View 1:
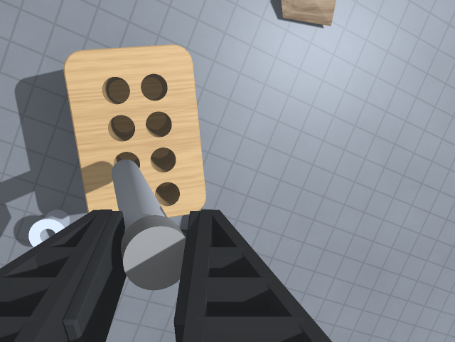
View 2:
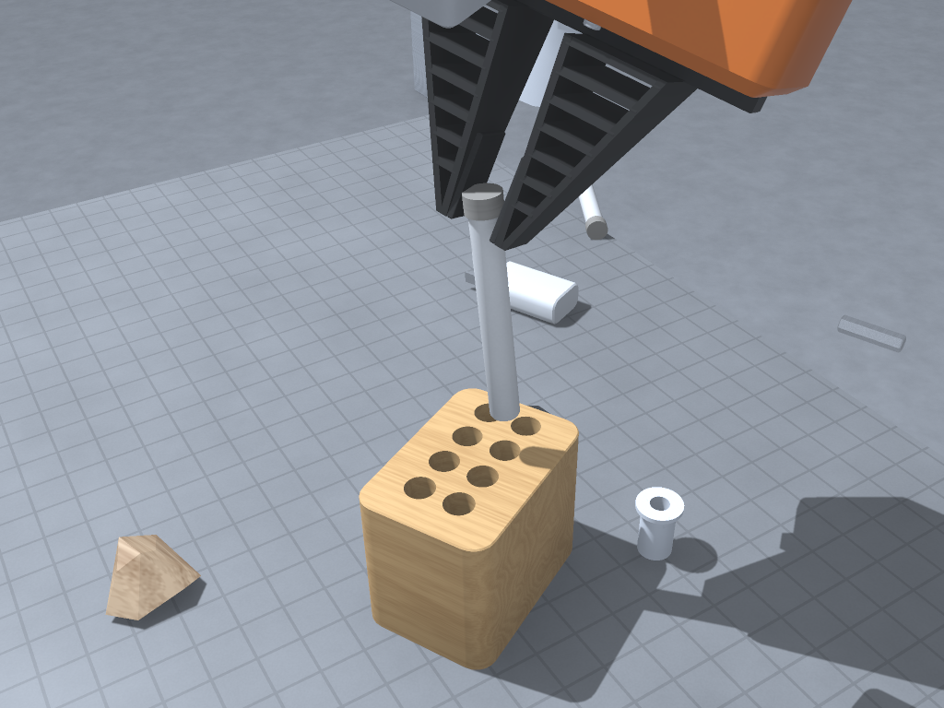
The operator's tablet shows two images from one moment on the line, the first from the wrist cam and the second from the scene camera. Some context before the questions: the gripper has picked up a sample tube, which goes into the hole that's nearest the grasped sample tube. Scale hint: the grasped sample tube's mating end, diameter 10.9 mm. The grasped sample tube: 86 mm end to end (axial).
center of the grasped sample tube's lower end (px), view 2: [505, 413]
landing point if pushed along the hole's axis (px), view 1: [126, 164]
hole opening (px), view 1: [126, 164]
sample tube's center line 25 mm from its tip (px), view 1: [130, 186]
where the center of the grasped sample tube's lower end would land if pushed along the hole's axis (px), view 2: [505, 450]
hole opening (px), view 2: [504, 450]
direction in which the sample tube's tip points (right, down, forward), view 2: [0.10, 0.84, 0.53]
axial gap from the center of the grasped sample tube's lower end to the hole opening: 18 mm
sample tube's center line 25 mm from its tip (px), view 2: [499, 354]
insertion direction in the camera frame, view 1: [-0.22, -0.20, 0.95]
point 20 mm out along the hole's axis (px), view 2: [505, 408]
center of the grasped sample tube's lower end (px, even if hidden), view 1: [125, 172]
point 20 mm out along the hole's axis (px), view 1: [125, 173]
